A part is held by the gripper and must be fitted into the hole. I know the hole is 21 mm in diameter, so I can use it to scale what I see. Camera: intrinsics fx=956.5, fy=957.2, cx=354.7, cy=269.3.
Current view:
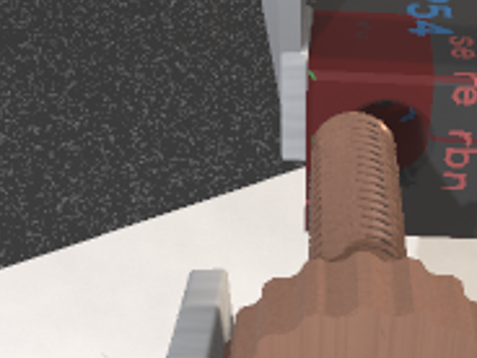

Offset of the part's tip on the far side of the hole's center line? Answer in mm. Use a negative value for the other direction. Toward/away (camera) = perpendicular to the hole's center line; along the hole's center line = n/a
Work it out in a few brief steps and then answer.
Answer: Tip at (353, 147), hole at (386, 141)
Gap along the axis ≈ 15.9 mm
Pushed straight in, it lands at (354, 112)
Its miss has a component of 29.0 px closer to the camera
Scale that way ≈ 3.44 px/mm
Offset = 29.0 / 3.44 = 8.4 mm
Answer: -8.4
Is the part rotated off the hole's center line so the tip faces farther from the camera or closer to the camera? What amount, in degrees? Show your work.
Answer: If it were straight, the part would be seen about 33° from end-on
It's seen about 30° from end-on
Its tail end leans 33 - 30 = 3° closer to the camera, so its tip points farther from the camera
Answer: Farther, 3 degrees
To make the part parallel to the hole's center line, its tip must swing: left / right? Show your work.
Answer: Tip at (353, 147)
50 mm back along its center line: (358, 278)
If it were straight, that would be at (349, 287)
The difference has a component of 9.9 px right
At about 5.14 px/mm, that's 9.9 / 5.14 = 1.9 mm
Its tail end leans asin(1.9 / 50) = 2° that way, so its tip points left
Answer: Right
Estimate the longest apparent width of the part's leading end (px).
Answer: 77 px
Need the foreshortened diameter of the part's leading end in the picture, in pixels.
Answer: 67 px
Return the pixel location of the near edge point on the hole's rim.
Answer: (387, 105)
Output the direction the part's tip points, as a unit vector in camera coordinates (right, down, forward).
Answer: [-0.02, -0.61, 0.79]
